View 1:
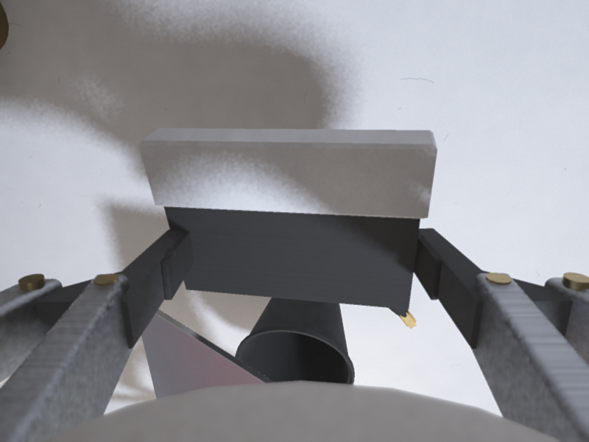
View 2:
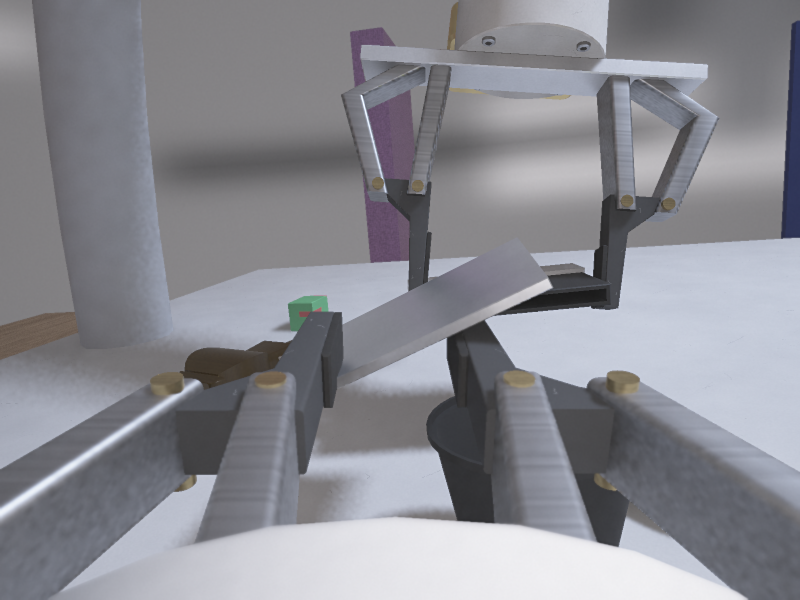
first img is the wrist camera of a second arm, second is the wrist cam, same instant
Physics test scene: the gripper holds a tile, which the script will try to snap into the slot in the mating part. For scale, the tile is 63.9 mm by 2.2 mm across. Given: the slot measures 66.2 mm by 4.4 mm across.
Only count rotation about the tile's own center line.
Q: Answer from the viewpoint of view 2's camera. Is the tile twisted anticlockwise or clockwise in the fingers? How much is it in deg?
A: anticlockwise, 28 degrees
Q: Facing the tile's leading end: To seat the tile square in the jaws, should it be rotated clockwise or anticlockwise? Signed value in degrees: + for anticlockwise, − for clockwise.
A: 28
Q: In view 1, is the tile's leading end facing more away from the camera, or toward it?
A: toward
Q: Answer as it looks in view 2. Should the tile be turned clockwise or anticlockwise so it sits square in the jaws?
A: clockwise
